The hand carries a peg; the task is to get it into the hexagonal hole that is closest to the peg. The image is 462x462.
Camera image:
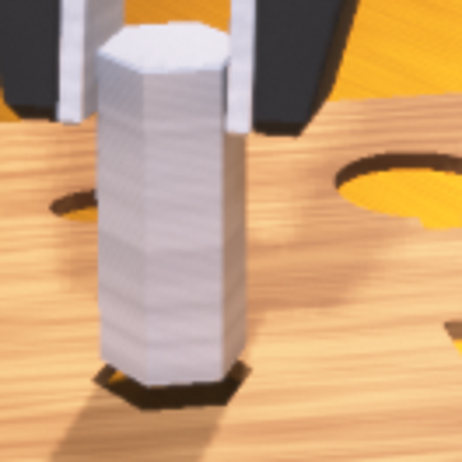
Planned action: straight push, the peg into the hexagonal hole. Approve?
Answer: Yes. It's lined up and straight, so push it straight in.
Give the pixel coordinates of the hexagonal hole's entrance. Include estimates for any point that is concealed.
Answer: [172, 374]
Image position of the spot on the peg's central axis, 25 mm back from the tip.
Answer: [171, 97]
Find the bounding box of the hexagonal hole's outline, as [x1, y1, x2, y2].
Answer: [94, 340, 250, 410]
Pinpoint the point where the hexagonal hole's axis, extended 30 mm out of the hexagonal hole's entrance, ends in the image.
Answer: [171, 63]
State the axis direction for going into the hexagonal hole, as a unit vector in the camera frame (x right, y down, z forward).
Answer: [0.02, 0.94, 0.35]
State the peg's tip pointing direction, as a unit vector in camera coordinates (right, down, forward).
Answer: [0.02, 0.94, 0.35]
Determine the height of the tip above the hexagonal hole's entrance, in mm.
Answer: 1.8 mm
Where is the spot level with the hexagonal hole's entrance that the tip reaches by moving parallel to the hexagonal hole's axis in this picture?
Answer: [173, 374]
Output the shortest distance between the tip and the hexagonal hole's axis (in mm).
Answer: 0.1 mm
